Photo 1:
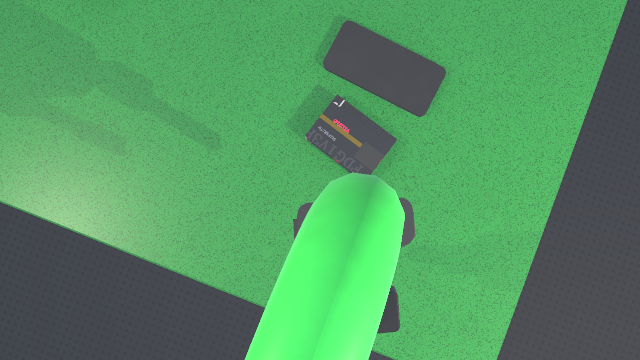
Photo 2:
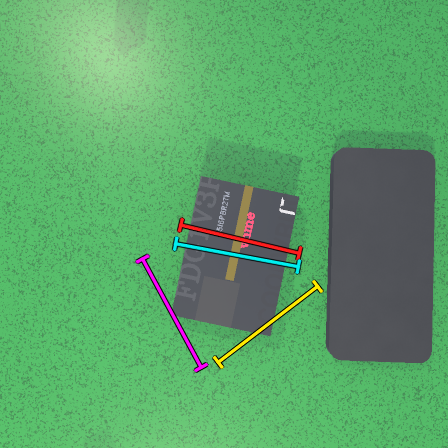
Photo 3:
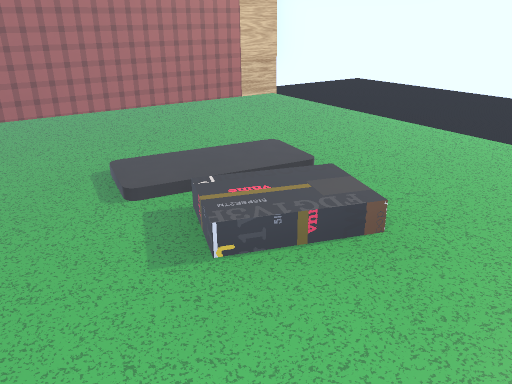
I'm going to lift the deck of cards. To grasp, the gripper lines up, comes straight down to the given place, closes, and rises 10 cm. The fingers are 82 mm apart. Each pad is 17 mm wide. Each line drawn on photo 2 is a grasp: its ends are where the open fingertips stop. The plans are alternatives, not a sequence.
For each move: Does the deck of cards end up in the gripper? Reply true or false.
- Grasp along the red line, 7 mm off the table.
true
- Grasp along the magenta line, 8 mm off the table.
false
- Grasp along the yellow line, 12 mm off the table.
false
